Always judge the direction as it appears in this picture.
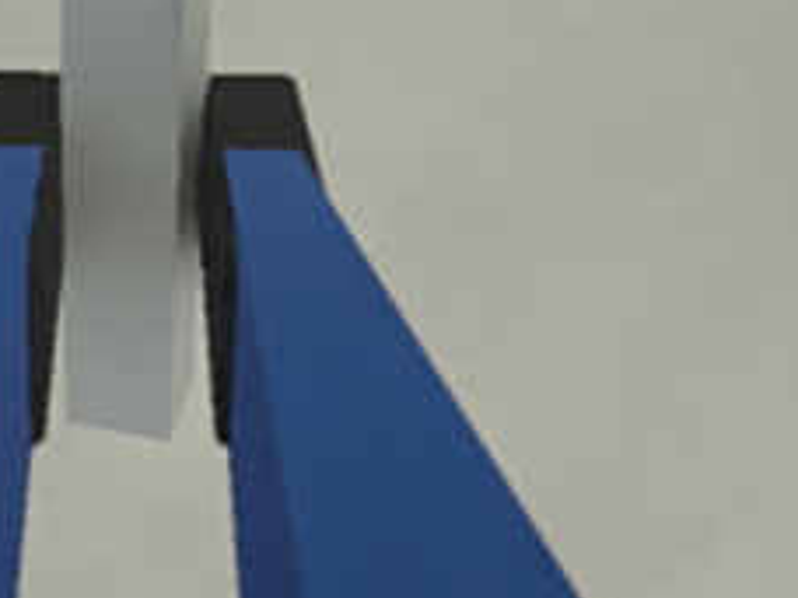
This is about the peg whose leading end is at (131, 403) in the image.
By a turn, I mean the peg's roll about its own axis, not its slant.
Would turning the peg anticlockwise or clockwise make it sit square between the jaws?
Anticlockwise
